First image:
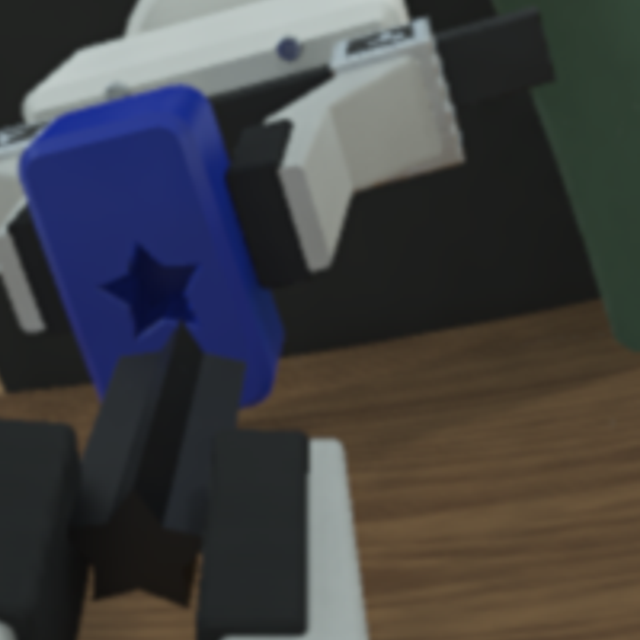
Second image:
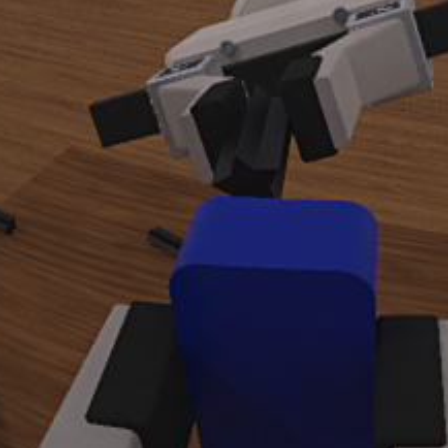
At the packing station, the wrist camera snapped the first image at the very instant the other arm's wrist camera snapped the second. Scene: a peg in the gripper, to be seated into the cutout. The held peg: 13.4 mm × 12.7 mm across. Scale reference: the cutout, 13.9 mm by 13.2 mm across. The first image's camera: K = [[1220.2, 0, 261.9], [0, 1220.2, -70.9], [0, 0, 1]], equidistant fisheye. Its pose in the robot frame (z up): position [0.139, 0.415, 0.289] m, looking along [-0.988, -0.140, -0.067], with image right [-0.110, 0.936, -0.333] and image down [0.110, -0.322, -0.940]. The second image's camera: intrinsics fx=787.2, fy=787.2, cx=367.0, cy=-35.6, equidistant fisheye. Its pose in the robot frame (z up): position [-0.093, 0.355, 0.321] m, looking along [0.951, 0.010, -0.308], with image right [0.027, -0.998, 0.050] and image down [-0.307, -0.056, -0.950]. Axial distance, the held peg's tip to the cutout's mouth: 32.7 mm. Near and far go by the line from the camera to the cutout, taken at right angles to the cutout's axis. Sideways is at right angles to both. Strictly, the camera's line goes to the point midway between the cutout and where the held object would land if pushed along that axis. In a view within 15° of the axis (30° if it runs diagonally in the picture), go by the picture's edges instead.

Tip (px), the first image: (183, 377)
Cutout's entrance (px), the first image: (153, 293)
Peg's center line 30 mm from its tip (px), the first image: (138, 546)
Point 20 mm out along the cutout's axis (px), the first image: (121, 360)
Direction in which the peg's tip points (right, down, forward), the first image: [0.06, -0.14, 0.99]
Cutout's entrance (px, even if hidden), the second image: (287, 320)
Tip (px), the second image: (248, 186)
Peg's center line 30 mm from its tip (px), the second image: (266, 114)
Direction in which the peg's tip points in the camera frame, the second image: [0.01, 0.27, -0.96]
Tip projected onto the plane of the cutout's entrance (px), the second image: (214, 305)
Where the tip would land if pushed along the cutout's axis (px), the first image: (225, 260)
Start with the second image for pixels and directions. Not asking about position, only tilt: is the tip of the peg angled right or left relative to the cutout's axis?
Right
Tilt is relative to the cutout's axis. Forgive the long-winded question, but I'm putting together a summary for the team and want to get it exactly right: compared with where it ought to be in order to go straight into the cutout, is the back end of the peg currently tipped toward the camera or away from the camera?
Away
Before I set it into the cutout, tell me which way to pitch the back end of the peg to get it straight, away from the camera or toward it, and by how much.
Toward the camera by 2.2°
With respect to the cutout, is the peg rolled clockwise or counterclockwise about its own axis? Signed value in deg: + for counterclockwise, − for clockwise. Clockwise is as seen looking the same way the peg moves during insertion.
-16.7
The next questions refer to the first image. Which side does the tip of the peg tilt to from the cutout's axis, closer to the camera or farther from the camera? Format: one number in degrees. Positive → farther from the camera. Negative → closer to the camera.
-0.2
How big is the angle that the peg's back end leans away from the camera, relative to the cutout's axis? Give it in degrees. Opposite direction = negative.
0.2
